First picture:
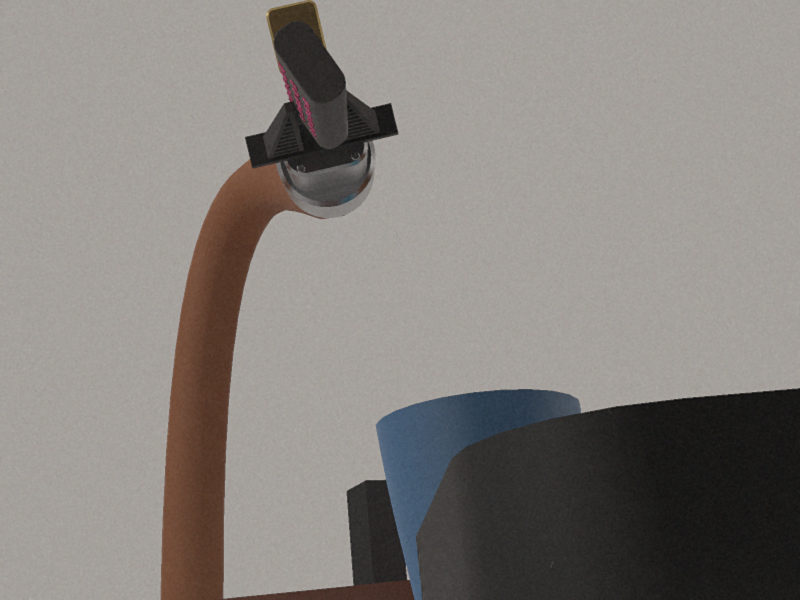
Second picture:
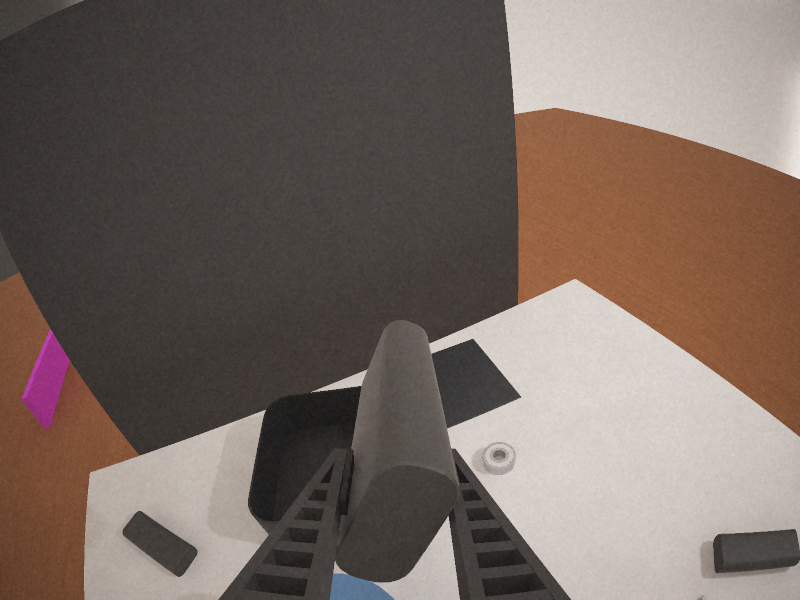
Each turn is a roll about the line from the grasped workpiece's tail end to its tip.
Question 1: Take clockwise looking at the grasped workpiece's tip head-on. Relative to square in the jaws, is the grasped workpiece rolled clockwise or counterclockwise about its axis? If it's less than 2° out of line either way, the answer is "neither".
Counterclockwise

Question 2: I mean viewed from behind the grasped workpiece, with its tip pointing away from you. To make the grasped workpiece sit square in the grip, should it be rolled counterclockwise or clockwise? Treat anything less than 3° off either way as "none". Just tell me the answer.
Counterclockwise

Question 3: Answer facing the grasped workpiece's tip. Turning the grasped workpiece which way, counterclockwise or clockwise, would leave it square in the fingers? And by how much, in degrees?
Clockwise, 22°

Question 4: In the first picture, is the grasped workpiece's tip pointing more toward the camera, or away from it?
Toward

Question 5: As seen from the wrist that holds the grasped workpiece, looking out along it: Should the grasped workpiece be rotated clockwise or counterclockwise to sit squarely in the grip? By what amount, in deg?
Counterclockwise, 22°

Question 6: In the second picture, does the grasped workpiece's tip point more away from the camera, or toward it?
Away
